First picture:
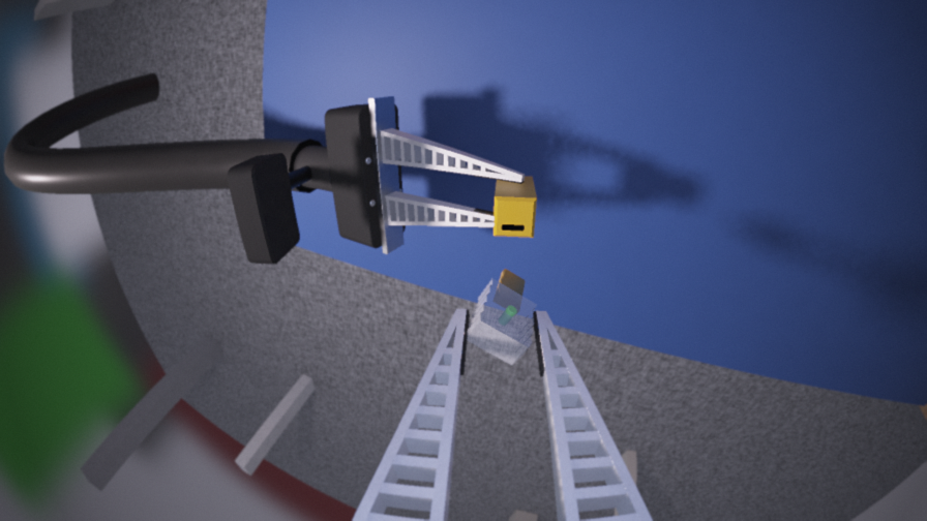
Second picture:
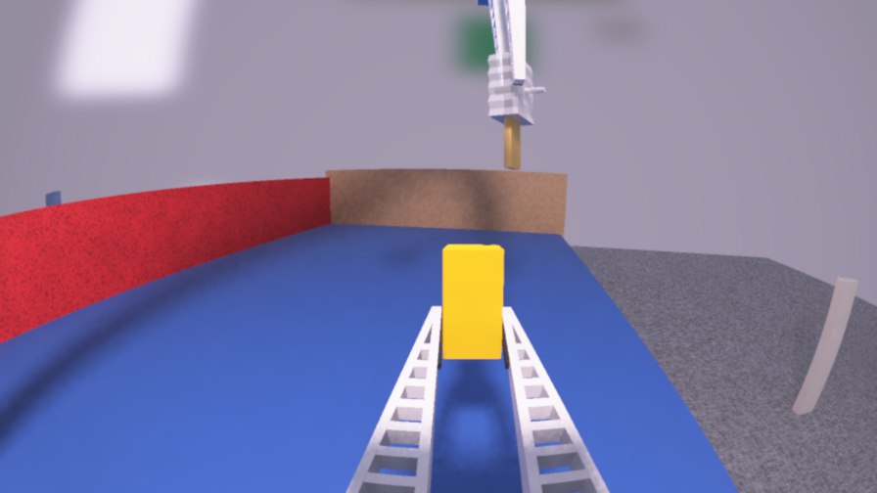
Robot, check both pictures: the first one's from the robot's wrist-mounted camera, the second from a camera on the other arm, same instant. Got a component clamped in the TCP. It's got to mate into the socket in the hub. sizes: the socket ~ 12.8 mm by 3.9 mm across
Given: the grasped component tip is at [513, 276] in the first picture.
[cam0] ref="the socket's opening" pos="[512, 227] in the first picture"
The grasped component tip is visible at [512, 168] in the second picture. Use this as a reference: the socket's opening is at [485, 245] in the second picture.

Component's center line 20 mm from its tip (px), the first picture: [507, 299]
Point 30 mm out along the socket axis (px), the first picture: [513, 252]
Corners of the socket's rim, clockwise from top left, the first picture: [501, 224], [524, 225], [524, 231], [501, 230]
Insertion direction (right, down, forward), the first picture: [0.07, -0.48, 0.87]
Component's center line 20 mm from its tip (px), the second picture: [512, 123]
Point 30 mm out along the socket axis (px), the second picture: [485, 174]
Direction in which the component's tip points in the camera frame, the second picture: [-0.01, 0.99, 0.15]
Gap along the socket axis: 33 mm
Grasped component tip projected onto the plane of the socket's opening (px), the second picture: [512, 245]
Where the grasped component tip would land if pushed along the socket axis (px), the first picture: [513, 246]

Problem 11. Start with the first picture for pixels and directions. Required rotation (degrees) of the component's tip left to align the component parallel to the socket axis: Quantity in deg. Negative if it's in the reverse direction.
+7

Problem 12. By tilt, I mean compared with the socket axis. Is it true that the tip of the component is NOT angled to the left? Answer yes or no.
yes

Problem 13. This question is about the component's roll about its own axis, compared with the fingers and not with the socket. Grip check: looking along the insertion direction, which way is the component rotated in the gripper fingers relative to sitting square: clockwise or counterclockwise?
Clockwise

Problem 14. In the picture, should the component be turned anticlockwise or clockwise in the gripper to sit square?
anticlockwise

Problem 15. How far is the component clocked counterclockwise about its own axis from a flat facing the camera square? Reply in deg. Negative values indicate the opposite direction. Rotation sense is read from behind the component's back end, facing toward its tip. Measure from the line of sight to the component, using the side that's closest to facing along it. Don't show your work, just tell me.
-20

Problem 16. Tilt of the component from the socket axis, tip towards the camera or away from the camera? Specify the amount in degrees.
0 degrees

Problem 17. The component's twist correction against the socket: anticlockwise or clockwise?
The twist correction is anticlockwise.

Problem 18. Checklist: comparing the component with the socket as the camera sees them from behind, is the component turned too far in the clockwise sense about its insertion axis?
Yes

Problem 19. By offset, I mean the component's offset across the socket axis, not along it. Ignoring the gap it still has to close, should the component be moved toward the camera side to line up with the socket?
Yes

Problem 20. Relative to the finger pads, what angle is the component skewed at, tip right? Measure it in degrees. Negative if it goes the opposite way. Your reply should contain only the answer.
+10
